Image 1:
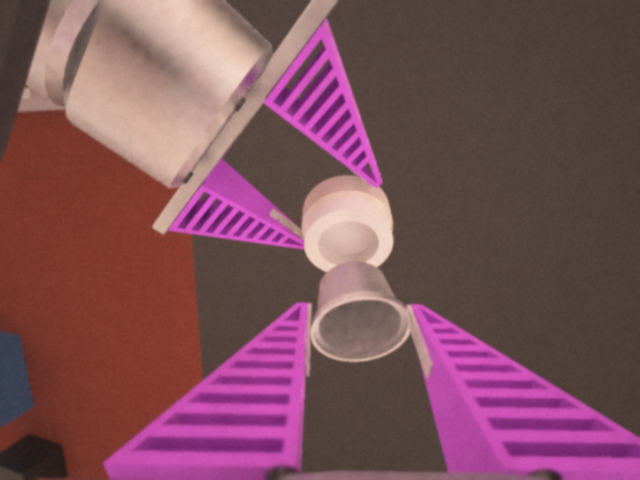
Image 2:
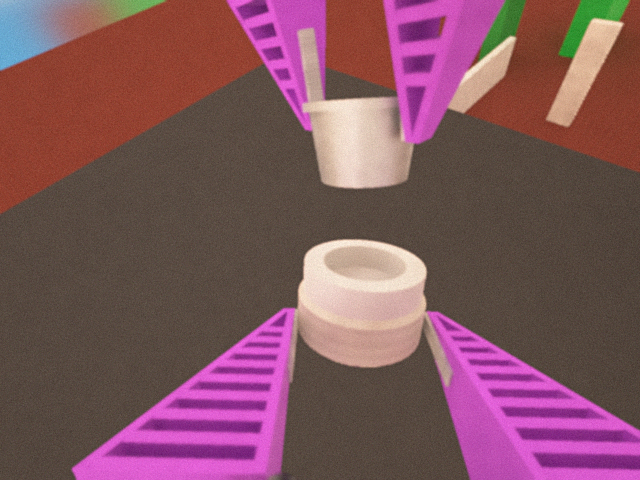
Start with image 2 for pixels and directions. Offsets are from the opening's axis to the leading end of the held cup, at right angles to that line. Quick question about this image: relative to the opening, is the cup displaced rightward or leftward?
It's displaced leftward.
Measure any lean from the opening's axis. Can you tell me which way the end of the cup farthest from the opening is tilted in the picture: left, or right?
Left
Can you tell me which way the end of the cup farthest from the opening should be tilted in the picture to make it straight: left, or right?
Right
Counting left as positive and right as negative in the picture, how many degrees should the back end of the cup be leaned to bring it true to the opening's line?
-5°
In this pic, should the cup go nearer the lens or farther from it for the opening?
Farther
